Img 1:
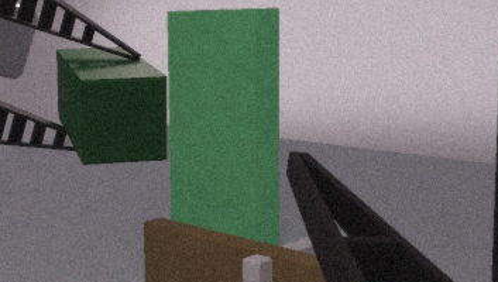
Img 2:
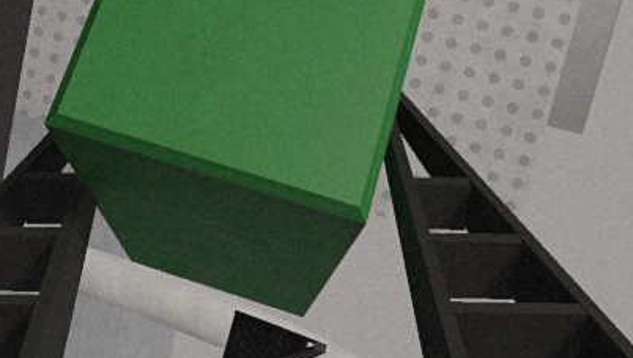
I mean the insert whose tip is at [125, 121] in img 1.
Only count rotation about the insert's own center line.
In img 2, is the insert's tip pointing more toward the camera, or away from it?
away
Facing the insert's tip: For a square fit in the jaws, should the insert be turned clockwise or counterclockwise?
clockwise
